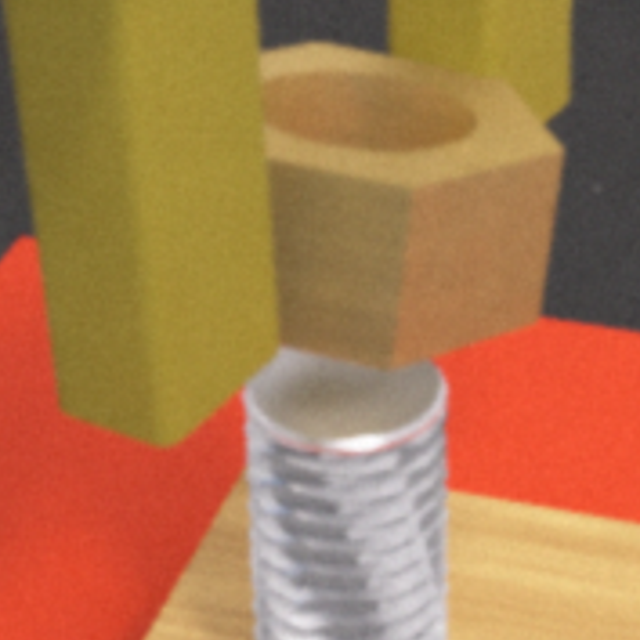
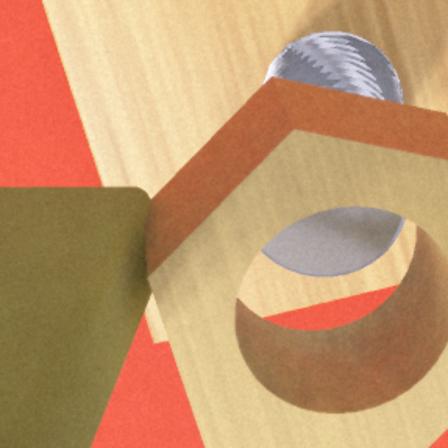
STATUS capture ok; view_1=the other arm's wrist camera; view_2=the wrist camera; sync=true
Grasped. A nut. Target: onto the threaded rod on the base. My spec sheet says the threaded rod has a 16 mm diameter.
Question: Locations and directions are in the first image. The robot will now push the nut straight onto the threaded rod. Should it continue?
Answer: No. Tilt the nut's tail end 6.7 degrees left and 8.7 degrees towards the camera, pivoting on its leading end. Then push it straight on.
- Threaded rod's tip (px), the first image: (345, 384)
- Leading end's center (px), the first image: (343, 284)
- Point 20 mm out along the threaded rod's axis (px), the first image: (340, 153)
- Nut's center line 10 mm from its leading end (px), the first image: (356, 157)
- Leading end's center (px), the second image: (319, 238)
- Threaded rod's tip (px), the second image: (323, 199)
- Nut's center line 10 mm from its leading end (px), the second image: (339, 290)
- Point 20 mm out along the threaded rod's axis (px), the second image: (313, 294)
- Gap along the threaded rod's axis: 9.0 mm
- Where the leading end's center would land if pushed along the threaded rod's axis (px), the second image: (322, 199)
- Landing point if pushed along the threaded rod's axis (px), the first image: (345, 384)
